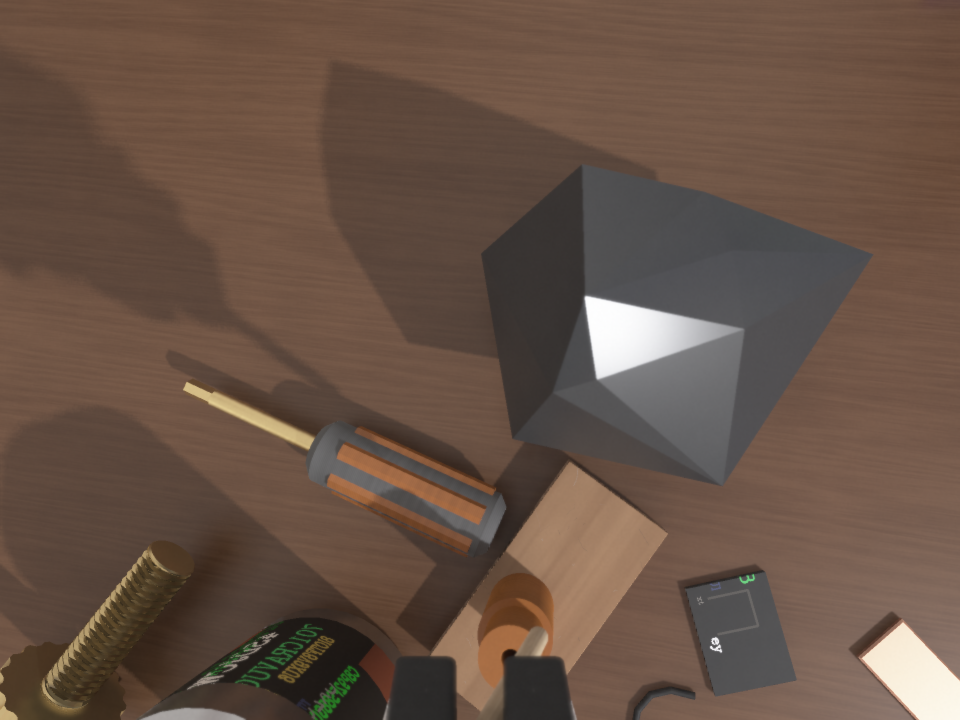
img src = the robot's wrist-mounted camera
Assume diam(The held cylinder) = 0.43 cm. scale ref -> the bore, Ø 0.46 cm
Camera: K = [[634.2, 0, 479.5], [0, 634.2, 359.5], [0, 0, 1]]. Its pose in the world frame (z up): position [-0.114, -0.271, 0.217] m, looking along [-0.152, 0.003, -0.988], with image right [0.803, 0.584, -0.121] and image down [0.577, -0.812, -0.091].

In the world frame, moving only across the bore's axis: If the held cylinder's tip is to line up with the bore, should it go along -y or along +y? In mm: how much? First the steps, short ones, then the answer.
Move right ≈ -5.5 mm, along [0.89, 0.46, 0.00]
Move farther from the camera ≈ 9.5 mm, along [0.46, -0.89, 0.00]
y: -5.5 × 0.46 + 9.5 × -0.89 = -11.0 mm
Answer: -y, 11.0 mm
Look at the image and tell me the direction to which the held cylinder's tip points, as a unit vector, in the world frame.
[0.12, 0.09, -0.99]
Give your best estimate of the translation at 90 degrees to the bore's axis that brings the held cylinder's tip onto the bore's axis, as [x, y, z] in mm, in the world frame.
[-0.5, -11.0, 0.0]
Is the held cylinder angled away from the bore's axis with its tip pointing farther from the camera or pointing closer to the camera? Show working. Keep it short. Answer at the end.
Tip at (538, 635)
30 mm back along its center line: (507, 693)
If it were straight, that would be at (533, 695)
The difference has a component of 4.8 px farther from the camera
At about 5.99 px/mm, that's 4.8 / 5.99 = 0.8 mm
Its back end leans asin(0.8 / 30) = 2° that way, so its tip points closer to the camera
Answer: Closer
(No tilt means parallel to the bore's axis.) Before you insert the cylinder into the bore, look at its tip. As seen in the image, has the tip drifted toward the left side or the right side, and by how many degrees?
The right side, 9 degrees
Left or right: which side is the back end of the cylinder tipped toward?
Left
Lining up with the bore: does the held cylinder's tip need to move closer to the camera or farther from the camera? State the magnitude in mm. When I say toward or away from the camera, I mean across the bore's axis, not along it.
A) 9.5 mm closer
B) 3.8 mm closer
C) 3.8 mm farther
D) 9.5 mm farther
D
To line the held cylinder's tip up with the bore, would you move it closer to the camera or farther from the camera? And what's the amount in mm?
Farther, 9.5 mm
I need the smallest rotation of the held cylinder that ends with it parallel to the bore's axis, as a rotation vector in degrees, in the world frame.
[-5, 7, 0]
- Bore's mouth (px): (510, 659)
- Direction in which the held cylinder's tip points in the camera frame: [0.27, 0.08, 0.96]
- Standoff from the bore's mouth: 9.1 mm
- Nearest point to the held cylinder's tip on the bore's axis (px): (507, 675)
